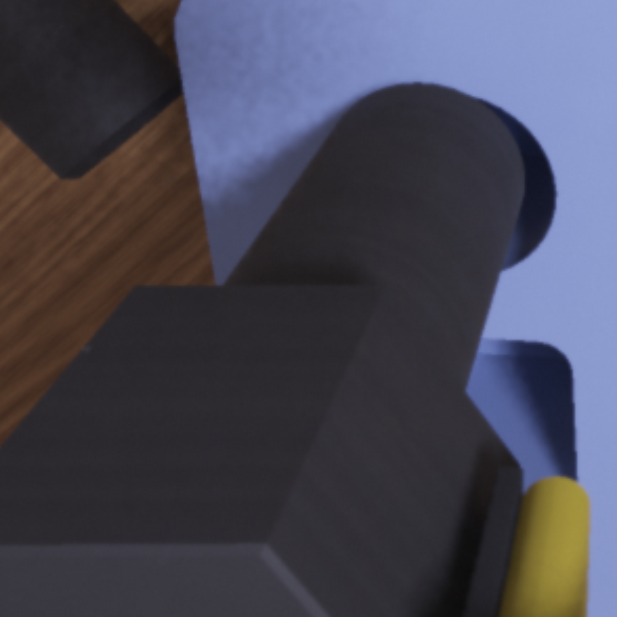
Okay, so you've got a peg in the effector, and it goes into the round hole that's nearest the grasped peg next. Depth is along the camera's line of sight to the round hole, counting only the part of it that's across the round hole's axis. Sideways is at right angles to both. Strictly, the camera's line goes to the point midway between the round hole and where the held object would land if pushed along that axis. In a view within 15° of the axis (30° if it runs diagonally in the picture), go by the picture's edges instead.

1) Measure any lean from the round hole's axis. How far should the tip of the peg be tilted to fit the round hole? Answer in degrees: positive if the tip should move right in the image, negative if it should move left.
+4.3°
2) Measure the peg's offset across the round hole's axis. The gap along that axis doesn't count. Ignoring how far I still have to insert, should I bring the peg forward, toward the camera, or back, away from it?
I should bring it back.
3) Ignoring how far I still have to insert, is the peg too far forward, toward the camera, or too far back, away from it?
It's too far forward.
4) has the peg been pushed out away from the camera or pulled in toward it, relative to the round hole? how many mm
pulled in toward the camera, 0.8 mm
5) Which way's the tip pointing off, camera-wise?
Away from the camera.
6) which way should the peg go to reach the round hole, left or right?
right
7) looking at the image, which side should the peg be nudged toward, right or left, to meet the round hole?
right
